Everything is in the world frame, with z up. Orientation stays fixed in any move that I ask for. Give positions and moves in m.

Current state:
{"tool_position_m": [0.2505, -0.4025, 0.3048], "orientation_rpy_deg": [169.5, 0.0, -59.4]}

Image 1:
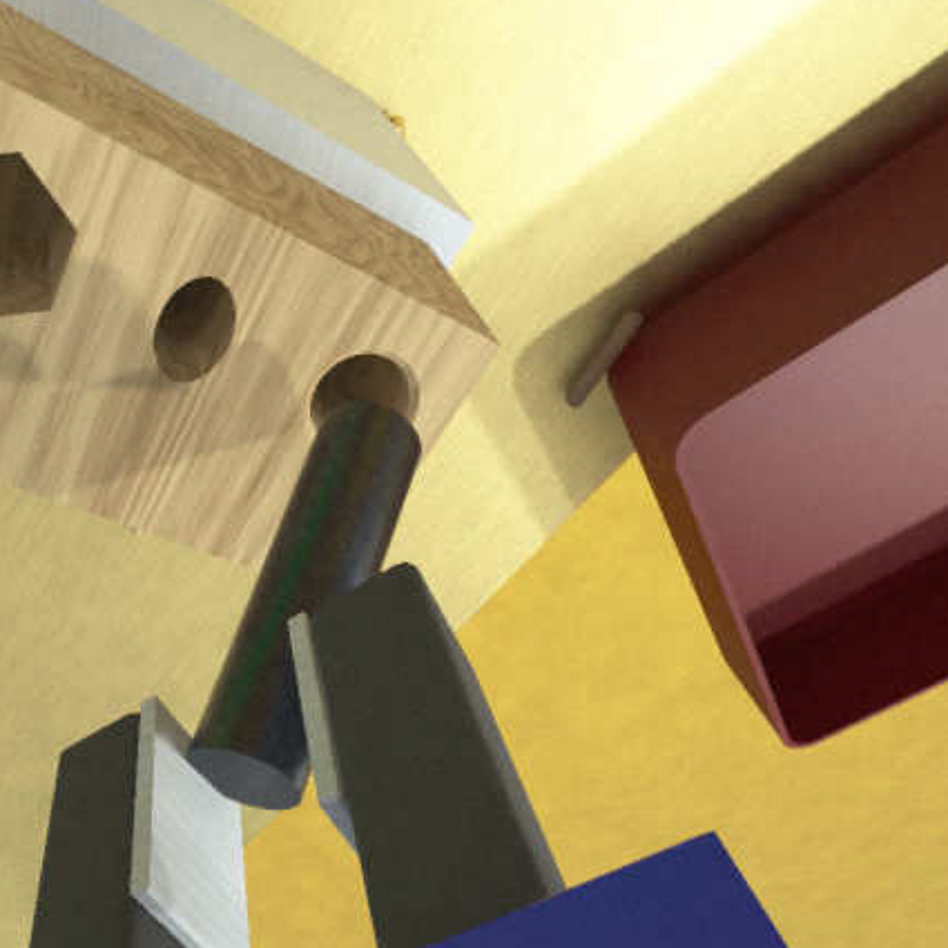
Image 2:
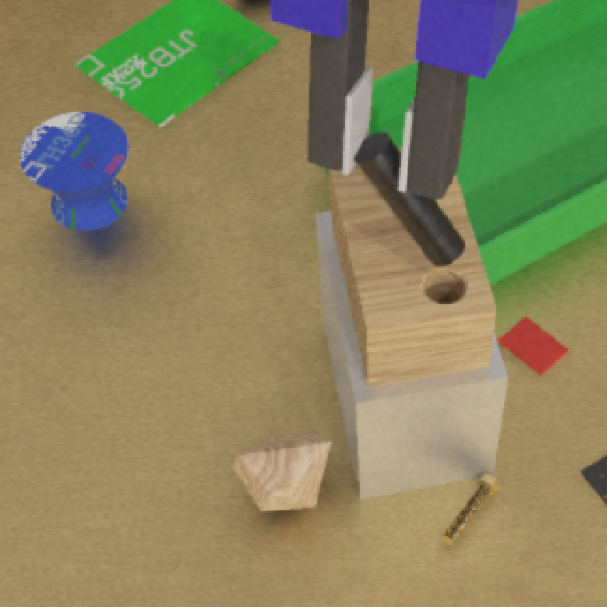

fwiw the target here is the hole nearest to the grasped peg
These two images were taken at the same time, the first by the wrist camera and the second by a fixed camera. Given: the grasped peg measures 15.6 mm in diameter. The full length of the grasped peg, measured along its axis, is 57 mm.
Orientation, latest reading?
[169.5, 0.0, -59.4]
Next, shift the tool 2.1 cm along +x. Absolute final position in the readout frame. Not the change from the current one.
[0.2715, -0.4025, 0.3048]
